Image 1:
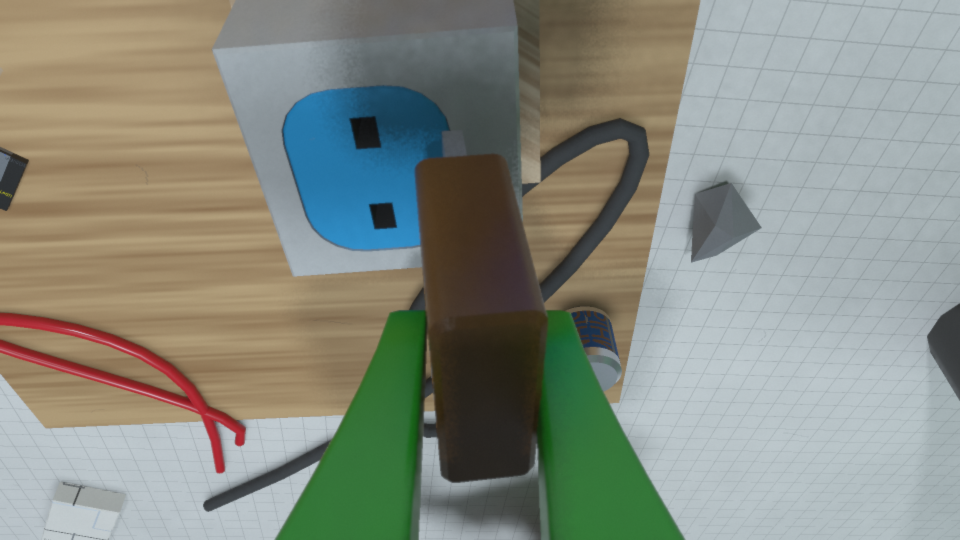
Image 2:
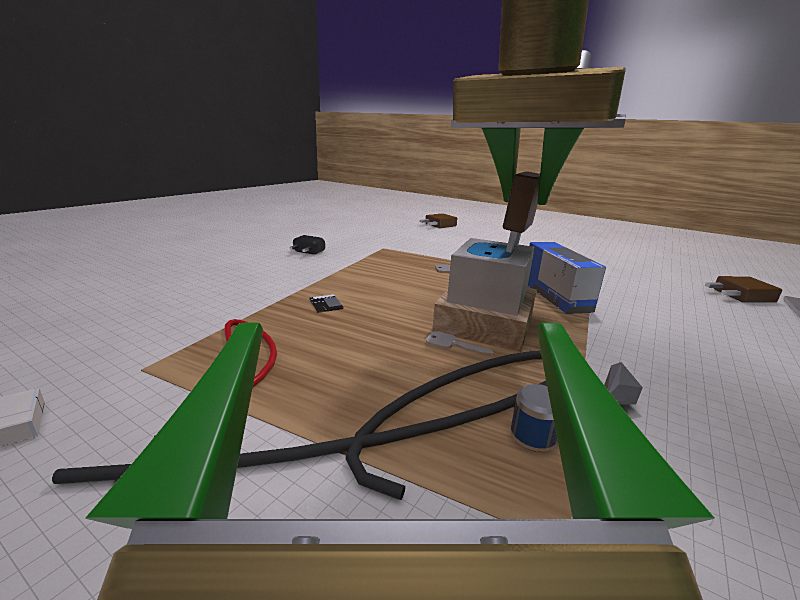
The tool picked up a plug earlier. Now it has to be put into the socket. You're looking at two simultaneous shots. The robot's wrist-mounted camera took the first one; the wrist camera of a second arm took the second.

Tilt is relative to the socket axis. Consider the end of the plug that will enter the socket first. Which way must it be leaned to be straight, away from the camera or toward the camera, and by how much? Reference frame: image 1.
Toward the camera, 2°
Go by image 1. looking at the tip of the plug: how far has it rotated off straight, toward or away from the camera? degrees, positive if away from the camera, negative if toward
+2°
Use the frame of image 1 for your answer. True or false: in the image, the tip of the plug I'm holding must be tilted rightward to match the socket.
True
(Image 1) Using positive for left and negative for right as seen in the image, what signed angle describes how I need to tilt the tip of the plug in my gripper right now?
-5°
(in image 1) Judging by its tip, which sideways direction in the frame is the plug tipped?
Left
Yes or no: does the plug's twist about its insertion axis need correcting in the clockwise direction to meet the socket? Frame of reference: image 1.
No
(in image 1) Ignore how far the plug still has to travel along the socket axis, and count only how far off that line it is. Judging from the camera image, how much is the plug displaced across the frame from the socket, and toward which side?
17 mm toward the right
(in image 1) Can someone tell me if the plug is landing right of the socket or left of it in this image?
It's landing right of it.
